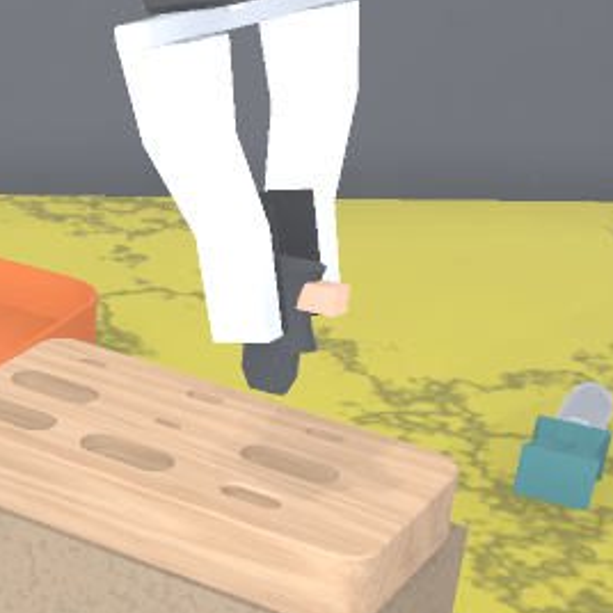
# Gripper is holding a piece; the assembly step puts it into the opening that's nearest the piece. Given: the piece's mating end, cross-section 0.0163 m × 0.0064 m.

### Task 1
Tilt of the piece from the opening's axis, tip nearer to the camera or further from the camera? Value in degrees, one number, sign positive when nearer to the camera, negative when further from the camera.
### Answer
8.4

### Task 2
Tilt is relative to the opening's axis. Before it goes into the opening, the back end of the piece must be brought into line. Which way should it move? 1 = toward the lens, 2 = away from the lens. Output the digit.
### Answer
1

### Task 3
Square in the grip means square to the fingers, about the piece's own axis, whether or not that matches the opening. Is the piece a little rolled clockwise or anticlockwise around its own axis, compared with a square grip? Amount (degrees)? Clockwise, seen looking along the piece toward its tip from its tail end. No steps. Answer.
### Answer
0.4° anticlockwise

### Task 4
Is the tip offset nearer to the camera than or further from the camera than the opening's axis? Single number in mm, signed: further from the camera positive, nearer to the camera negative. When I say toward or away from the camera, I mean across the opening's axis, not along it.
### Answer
6

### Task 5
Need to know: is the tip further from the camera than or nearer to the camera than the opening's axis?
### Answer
Further

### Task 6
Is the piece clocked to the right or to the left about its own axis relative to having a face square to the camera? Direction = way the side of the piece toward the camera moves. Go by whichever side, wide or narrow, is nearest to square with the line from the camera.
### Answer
Left

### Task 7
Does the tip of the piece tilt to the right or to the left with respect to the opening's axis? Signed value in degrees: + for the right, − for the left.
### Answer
1.2
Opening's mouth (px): (251, 494)
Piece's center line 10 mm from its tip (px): (271, 353)
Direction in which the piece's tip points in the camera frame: [-0.04, 0.93, 0.37]
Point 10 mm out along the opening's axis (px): (255, 462)

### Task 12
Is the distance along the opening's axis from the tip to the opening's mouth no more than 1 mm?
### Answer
No
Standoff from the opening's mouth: 29 mm
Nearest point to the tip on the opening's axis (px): (263, 398)
